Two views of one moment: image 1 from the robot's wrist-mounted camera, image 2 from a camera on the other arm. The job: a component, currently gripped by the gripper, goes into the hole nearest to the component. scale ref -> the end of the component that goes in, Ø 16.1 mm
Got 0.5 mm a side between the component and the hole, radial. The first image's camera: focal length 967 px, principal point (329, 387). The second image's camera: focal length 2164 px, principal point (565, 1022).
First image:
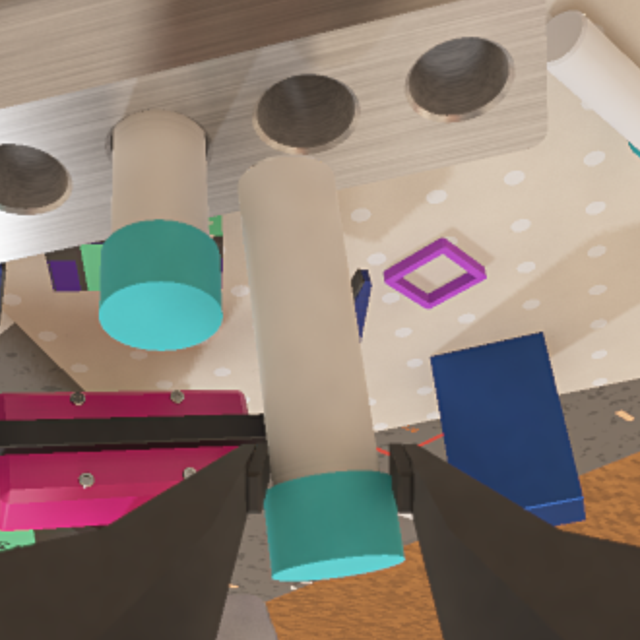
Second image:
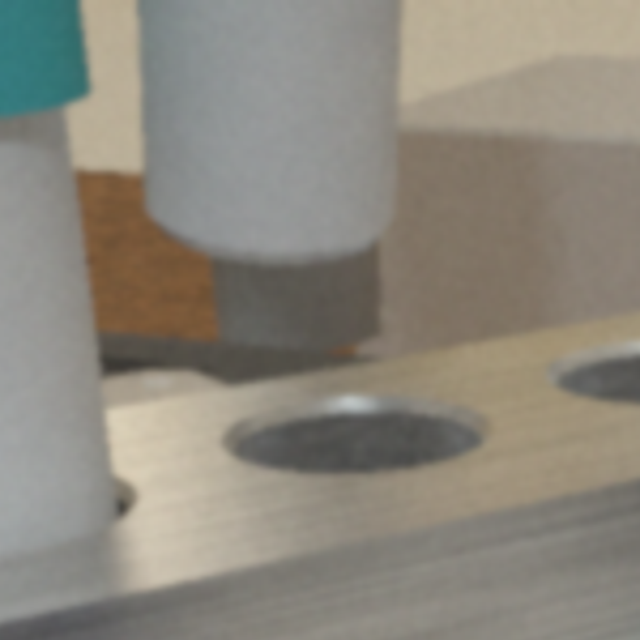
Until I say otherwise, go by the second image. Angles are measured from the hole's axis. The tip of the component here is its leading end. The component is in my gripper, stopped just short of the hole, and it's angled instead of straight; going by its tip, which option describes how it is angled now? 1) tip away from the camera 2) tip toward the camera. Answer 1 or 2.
1
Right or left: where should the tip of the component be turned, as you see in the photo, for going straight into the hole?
right
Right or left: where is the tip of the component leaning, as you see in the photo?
left
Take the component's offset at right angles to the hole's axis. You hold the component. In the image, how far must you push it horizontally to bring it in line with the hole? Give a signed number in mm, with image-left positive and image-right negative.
-4.7 mm
